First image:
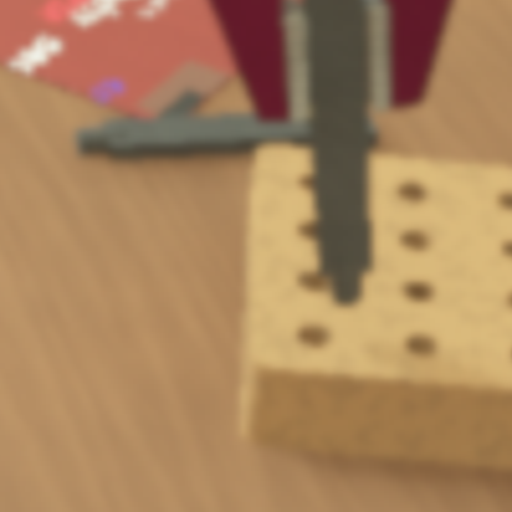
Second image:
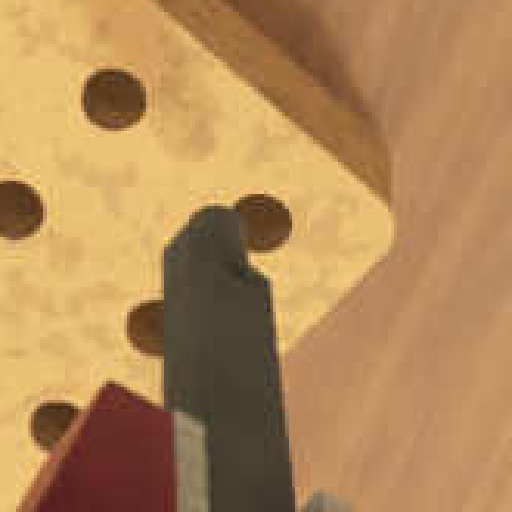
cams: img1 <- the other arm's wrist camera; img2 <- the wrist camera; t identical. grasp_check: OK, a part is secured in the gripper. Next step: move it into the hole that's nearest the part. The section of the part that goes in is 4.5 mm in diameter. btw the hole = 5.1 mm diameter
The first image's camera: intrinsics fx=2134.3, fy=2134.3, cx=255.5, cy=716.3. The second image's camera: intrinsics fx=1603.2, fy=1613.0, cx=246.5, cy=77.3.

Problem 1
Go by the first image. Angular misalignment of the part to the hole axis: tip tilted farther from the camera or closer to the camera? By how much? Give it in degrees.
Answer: 0°
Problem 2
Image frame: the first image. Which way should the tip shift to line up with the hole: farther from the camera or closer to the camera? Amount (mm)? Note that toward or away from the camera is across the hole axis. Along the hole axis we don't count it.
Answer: Closer, 0.6 mm
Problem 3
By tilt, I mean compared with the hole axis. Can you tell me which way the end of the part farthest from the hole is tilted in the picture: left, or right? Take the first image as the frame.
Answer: Left
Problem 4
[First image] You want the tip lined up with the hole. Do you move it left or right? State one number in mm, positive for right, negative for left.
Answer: -3.6
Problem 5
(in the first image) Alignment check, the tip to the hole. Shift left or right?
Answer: Left
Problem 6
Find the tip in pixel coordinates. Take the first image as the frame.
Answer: (347, 298)
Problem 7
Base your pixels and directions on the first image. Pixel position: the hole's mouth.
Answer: (314, 335)
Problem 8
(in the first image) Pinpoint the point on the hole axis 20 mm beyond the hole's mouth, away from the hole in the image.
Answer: (332, 211)
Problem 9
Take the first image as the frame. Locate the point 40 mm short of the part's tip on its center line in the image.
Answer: (334, 24)
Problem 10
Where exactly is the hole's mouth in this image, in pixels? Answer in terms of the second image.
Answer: (259, 223)
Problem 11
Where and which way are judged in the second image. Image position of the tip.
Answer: (215, 230)
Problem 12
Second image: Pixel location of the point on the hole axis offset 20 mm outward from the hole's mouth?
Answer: (240, 345)
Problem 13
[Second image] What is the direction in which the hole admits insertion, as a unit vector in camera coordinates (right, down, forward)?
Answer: [0.07, -0.31, 0.95]
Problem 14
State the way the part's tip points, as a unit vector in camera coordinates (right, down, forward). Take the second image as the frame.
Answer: [-0.05, -0.43, 0.90]
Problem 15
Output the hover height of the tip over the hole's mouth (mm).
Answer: 6.5 mm
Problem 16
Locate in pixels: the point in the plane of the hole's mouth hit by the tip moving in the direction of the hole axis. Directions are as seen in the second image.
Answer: (222, 196)
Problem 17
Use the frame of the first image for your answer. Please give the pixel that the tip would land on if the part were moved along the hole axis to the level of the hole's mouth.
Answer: (340, 336)
